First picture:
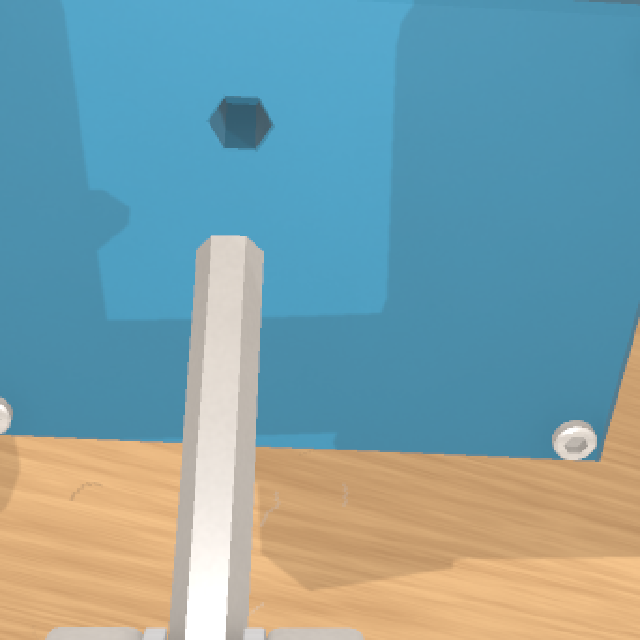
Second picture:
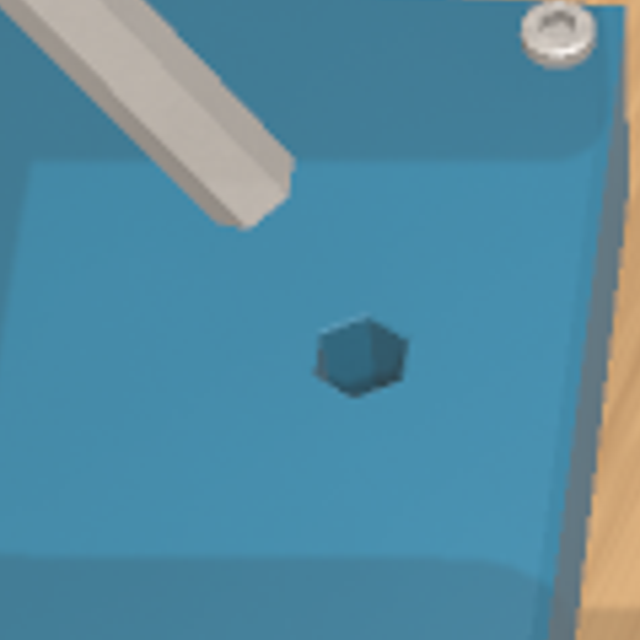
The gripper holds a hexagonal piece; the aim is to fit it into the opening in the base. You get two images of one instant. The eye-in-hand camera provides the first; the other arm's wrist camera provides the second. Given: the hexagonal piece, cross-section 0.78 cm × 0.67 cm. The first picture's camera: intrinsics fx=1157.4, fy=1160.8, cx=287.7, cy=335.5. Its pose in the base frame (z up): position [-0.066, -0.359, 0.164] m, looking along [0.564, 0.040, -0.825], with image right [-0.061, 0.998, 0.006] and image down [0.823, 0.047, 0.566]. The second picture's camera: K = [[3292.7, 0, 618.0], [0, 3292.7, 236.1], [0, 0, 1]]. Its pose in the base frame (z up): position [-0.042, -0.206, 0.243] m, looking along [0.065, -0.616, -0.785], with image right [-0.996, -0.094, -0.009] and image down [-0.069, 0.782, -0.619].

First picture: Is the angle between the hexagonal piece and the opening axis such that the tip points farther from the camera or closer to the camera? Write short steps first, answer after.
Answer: Tip at (230, 251)
30 mm back along its center line: (215, 500)
If it were straight, that would be at (219, 412)
The difference has a component of 113.0 px farther from the camera
At about 7.72 px/mm, that's 113.0 / 7.72 = 14.6 mm
Its back end leans asin(14.6 / 30) = 29° that way, so its tip points closer to the camera
So: Closer
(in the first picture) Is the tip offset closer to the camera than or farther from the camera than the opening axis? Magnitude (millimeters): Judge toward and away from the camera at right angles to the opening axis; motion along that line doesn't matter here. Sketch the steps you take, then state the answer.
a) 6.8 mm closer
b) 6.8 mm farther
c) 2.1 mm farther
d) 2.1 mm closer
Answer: The first picture: tip at (230, 251), opening at (240, 124)
The second picture: tip at (254, 190), opening at (360, 355)
Let g be the gap along the axis, d the offset away from the first picture's camera, and s the offset to the right in the first picture
s ≈ -0.2 mm
In the first picture it looks 14.4 mm out along the axis: 0.41 g + 0.91 d = 14.4
In the second picture it looks 13.4 mm out along the axis: 0.59 g + 0.21 d - 0.78 s = 13.4
Solving: g = 20.0 mm, d = 6.8 mm
So: b
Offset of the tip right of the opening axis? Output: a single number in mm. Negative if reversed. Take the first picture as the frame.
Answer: -0.2
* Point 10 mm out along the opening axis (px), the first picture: (238, 159)
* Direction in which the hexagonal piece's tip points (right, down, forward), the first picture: [0.03, -0.90, 0.44]
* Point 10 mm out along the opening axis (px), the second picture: (351, 279)
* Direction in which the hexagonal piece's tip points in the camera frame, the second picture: [0.49, 0.58, 0.65]
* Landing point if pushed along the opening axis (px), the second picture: (277, 345)
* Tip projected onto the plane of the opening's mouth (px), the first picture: (235, 173)
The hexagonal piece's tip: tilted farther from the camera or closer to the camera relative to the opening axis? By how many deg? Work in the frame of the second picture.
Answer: Closer, 8 degrees
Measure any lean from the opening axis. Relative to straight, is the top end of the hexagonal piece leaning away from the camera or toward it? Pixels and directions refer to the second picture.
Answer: It leans 8 degrees away from the camera.
